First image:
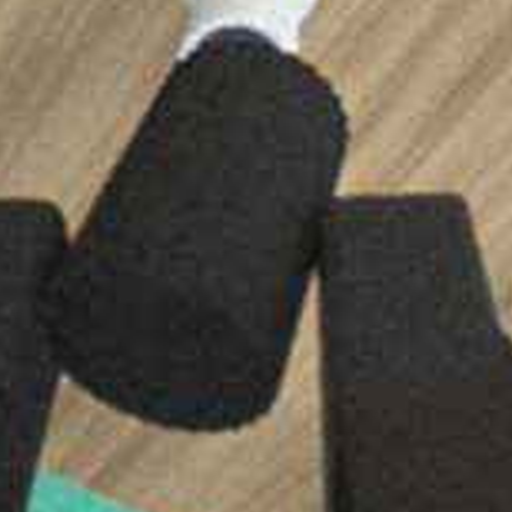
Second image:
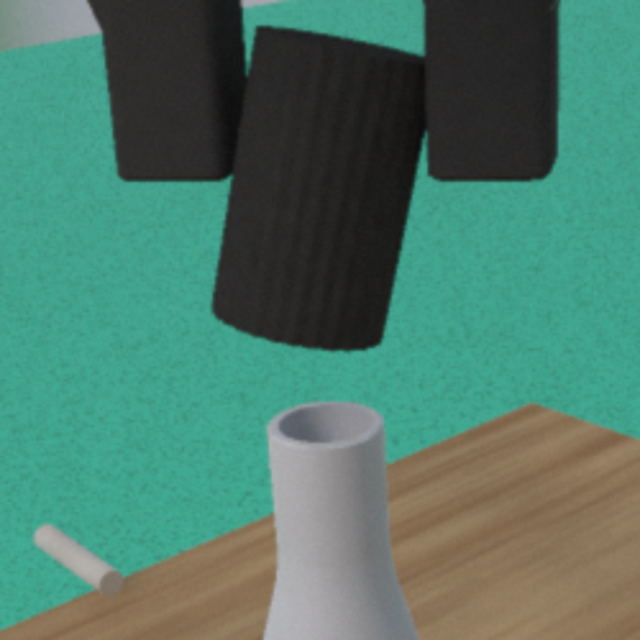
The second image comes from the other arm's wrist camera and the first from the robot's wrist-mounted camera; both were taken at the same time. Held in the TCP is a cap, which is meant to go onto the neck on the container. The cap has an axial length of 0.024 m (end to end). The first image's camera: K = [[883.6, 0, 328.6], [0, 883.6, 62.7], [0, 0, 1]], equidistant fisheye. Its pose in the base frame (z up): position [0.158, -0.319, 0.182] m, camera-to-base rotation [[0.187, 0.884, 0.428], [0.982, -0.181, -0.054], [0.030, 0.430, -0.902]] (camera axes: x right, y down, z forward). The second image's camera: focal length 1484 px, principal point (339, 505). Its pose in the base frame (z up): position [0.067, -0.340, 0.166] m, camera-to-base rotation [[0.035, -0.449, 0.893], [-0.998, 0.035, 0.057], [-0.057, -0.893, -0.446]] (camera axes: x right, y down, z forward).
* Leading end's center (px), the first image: (253, 121)
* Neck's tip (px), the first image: (236, 71)
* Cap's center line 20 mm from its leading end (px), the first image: (173, 312)
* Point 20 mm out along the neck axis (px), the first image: (218, 198)
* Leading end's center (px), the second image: (297, 323)
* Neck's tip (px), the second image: (325, 423)
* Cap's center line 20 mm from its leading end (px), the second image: (339, 93)
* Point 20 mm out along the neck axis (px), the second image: (311, 206)
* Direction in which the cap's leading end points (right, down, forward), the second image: [-0.18, 0.92, 0.36]
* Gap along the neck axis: 9.5 mm
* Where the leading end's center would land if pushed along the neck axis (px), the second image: (304, 423)
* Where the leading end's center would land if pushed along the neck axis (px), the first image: (258, 68)
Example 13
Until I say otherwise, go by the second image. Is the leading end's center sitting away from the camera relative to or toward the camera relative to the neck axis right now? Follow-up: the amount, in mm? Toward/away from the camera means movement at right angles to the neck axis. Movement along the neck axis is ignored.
Away, 0.3 mm
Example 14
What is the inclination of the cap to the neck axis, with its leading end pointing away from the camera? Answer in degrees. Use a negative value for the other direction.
-5
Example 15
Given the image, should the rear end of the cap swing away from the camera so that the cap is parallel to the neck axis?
No
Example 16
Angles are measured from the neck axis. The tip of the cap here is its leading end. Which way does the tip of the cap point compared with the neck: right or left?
Left
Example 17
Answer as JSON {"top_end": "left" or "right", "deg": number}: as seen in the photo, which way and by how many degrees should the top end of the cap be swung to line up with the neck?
{"top_end": "left", "deg": 14}
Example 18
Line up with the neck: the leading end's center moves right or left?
Right
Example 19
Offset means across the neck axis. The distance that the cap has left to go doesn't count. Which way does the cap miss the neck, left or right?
left
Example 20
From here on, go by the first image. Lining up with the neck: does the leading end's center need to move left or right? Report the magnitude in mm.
Left, 1.9 mm
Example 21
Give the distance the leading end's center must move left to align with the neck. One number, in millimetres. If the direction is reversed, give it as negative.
1.9
